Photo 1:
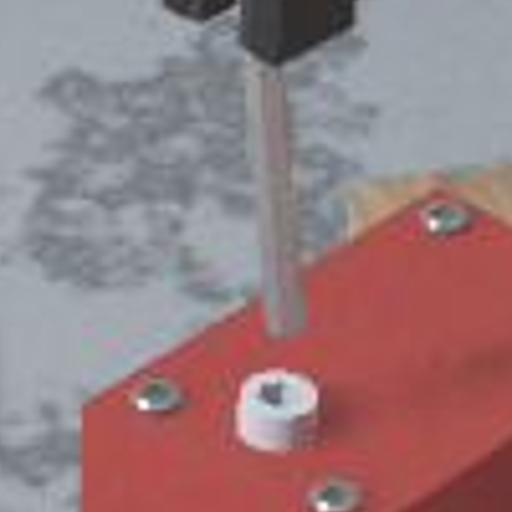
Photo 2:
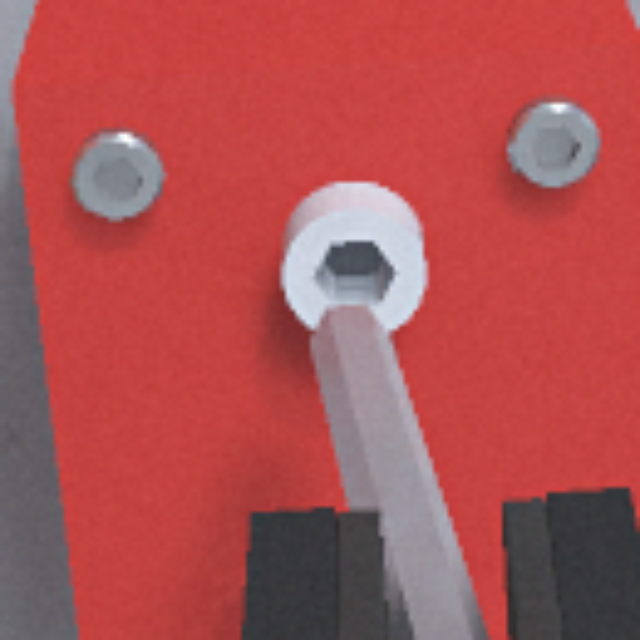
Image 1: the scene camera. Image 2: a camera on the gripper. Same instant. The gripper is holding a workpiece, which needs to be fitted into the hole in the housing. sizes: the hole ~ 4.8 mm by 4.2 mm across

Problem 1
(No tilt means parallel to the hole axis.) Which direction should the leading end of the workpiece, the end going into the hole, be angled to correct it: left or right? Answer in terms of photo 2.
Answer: right
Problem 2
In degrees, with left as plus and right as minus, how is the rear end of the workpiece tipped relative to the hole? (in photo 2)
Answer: -4.0°
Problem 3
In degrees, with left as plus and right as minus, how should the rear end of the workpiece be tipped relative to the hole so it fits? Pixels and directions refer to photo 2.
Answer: +4.0°
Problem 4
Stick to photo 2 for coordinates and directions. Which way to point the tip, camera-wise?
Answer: Toward the camera.
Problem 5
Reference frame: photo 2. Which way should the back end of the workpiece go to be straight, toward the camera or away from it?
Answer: Away from the camera, by 5.7°.
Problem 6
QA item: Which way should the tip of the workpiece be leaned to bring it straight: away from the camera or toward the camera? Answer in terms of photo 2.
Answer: The tip should be leaned 5.7° toward the camera.
